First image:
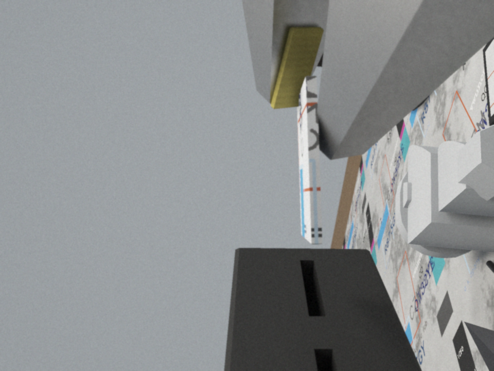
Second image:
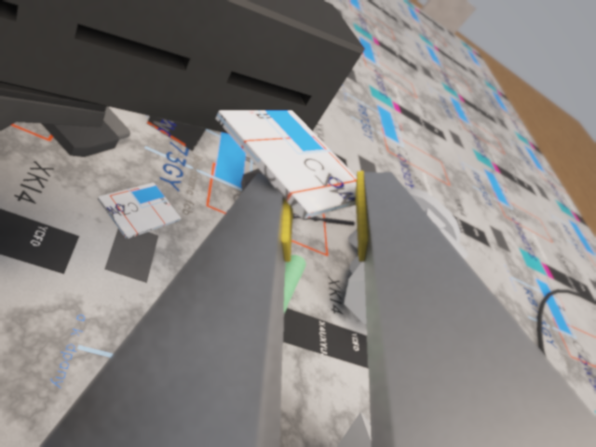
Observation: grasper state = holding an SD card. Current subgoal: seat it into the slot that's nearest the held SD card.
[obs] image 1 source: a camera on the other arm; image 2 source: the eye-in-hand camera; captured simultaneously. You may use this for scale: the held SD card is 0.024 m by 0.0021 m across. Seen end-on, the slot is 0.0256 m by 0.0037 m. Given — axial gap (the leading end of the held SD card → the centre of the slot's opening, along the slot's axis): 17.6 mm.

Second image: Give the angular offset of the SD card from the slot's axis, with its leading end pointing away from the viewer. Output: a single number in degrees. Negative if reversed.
-14

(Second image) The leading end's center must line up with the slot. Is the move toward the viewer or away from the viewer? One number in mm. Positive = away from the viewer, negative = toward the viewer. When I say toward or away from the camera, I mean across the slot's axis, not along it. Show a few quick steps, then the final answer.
The second image: leading end at (256, 113), slot at (271, 89)
The first image: leading end at (310, 239), slot at (311, 285)
Let g be the gap along the axis, d the offset away from the second image's camera, and s the offset to the right in the second image
s ≈ -6.0 mm
In the second image it looks 3.6 mm out along the axis: 0.62 g + 0.79 d + 0.03 s = 3.6
In the first image it looks 9.6 mm out along the axis: 0.86 g + 0.41 d + 0.31 s = 9.6
Solving: g = 17.6 mm, d = -9.1 mm
So: 9.1

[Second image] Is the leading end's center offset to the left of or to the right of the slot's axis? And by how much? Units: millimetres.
6.0 mm left
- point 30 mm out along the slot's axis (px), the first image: (317, 168)
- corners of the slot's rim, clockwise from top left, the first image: (300, 260), (314, 260), (325, 316), (308, 316)
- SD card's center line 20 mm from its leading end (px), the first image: (307, 145)
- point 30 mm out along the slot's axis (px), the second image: (304, 162)
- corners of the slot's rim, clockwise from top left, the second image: (231, 70), (312, 95), (305, 106), (226, 82)
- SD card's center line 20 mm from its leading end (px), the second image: (307, 169)
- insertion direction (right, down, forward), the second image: [-0.30, -0.74, 0.60]
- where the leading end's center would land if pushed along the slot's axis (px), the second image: (239, 72)
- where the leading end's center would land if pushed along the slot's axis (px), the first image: (307, 310)

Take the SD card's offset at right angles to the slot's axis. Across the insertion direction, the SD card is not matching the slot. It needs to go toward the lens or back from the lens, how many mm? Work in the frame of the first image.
Back from the lens, 10.8 mm.

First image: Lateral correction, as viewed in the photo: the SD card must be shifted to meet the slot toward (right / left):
Right

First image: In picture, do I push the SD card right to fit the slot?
Yes

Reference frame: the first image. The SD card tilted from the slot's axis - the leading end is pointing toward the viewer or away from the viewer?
toward
